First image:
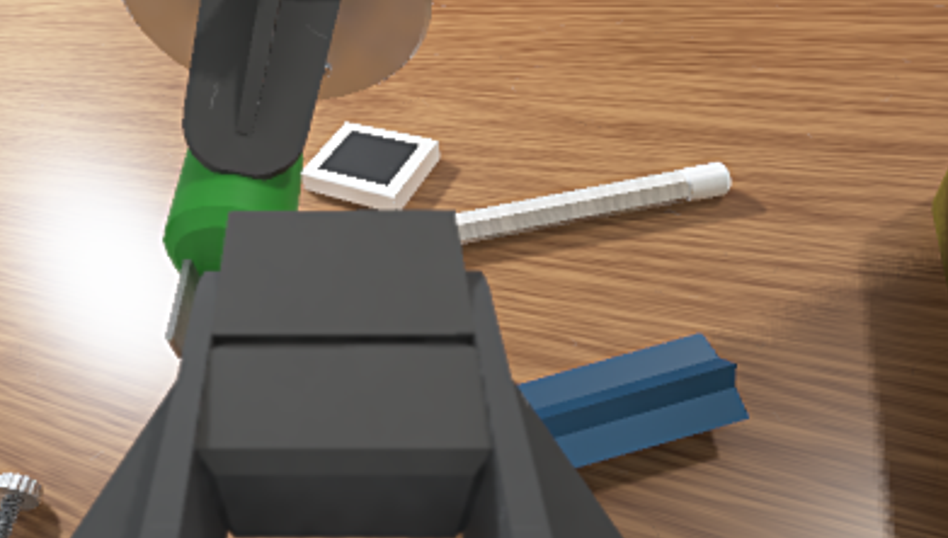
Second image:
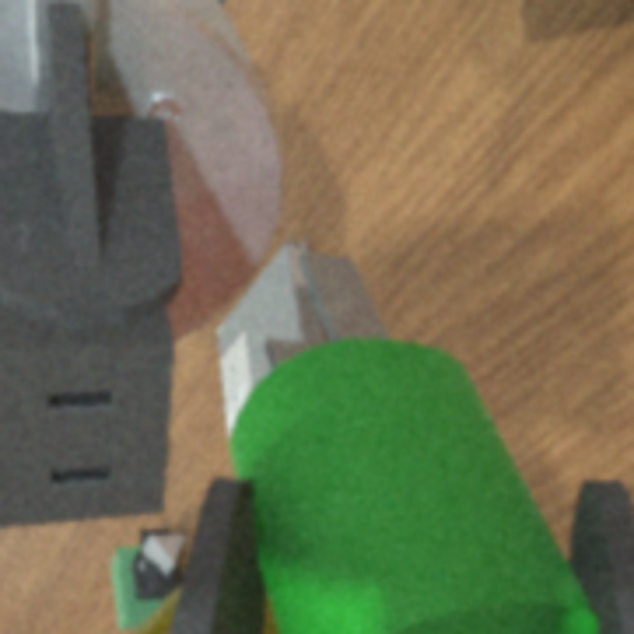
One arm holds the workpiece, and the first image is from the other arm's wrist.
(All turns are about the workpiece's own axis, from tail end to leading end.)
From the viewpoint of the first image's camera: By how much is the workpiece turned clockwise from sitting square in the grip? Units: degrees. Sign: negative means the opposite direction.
-23
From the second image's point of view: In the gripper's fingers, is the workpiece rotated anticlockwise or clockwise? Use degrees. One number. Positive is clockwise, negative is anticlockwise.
23
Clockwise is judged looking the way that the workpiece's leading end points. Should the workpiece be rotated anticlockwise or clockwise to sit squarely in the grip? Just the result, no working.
Anticlockwise
